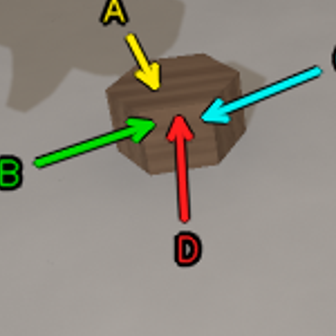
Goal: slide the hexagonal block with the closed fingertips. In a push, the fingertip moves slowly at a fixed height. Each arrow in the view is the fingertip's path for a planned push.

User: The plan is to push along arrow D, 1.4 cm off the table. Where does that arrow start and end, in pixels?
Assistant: From (184, 218) to (178, 119)

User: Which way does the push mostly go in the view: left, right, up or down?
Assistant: up

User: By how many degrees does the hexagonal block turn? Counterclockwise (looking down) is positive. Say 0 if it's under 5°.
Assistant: 0
